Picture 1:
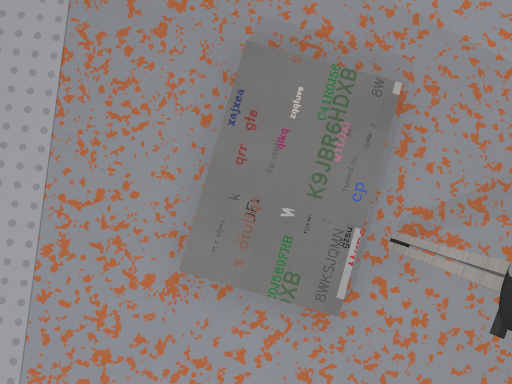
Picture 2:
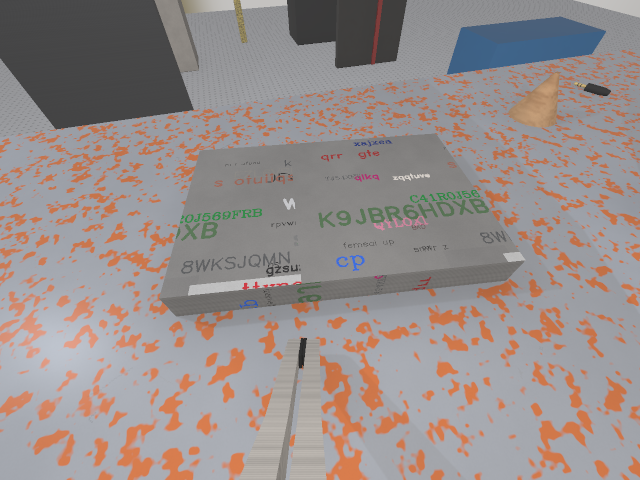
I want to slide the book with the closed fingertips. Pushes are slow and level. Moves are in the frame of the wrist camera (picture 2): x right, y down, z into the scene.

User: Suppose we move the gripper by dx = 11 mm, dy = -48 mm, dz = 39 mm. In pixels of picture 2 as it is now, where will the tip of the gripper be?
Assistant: [322, 251]

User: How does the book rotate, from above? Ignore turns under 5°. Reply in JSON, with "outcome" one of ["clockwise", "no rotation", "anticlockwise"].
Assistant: {"outcome": "no rotation"}

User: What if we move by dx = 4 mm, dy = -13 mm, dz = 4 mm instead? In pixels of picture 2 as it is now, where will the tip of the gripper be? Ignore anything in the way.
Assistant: [311, 318]
